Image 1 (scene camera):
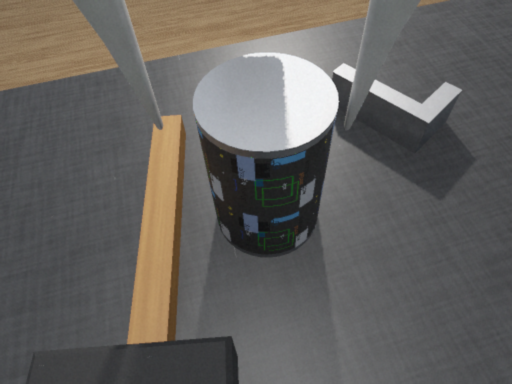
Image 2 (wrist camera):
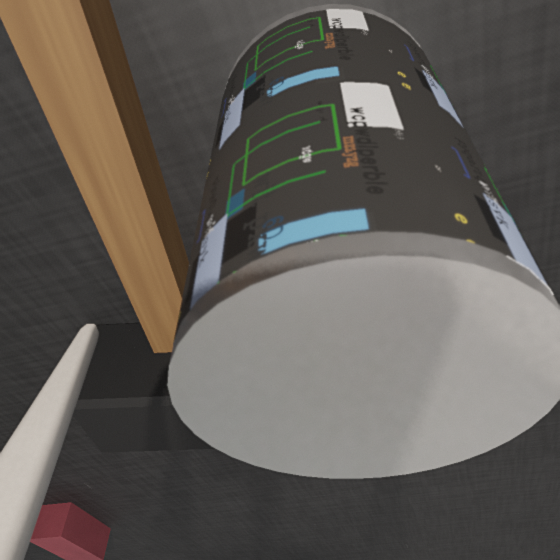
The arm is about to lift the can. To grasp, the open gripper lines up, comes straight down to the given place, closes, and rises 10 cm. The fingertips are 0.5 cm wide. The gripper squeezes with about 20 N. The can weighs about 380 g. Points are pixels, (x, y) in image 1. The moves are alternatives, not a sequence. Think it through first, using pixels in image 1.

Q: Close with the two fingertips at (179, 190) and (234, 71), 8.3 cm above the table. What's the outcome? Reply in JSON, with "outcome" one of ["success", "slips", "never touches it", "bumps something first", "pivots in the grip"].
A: Way in: clear.
The fingers overlap it by 2.7 cm from their tips.
They meet a corner or a slope.
That's too steep for friction to hold.
Answer: {"outcome": "slips"}

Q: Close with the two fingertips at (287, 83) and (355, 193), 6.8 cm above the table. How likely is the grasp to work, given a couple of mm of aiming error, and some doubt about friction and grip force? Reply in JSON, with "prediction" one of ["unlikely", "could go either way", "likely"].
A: Way in: clear.
The fingers overlap it by 4.2 cm from their tips.
They meet a corner or a slope.
That's too steep for friction to hold.
Answer: {"prediction": "unlikely"}

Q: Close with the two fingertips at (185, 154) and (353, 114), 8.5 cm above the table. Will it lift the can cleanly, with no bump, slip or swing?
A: Way in: clear.
The fingers overlap it by 2.5 cm from their tips.
Width at the pads: 7.3 cm
Once gripped, the pads press on it head-on.
Weight: about 380 g
Center of mass: (266, 165), 0.3 cm horizontally from the middle of where it's gripped
The pads can hold that.
Answer: Yes

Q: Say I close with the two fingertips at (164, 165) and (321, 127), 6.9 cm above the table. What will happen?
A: Way in: clear.
The fingers overlap it by 4.1 cm from their tips.
Width at the pads: 7.2 cm
Once gripped, the pads press on it about 10° from head-on.
Weight: about 380 g
Center of mass: (266, 165), 0.8 cm horizontally from the middle of where it's gripped
The pads can hold that.
Answer: It's held firmly, and lifts cleanly.

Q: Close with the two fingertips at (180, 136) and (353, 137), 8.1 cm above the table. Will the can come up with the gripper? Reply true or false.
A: Way in: clear.
The fingers overlap it by 2.9 cm from their tips.
Width at the pads: 7.3 cm
Once gripped, the pads press on it head-on.
Weight: about 380 g
Center of mass: (266, 165), 0.1 cm horizontally from the middle of where it's gripped
The pads can hold that.
Answer: true

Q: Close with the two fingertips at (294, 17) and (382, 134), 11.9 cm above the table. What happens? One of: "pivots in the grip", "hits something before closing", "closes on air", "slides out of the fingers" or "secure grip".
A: Way in: clear.
Between the pads: nothing. They close 0.9 cm short of it.
Answer: closes on air

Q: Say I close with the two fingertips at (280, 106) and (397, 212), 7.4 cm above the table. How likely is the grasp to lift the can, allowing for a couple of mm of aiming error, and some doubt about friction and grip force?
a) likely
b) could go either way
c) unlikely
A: Way in: a finger hits the can at (278, 58).
Answer: c

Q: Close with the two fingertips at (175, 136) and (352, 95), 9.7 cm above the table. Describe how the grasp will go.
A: Way in: clear.
The fingers overlap it by 1.3 cm from their tips.
Width at the pads: 7.3 cm
Once gripped, the pads press on it head-on.
Weight: about 380 g
Center of mass: (266, 165), 0.1 cm horizontally from the middle of where it's gripped
The pads can hold that.
Answer: It's held firmly, and lifts cleanly.
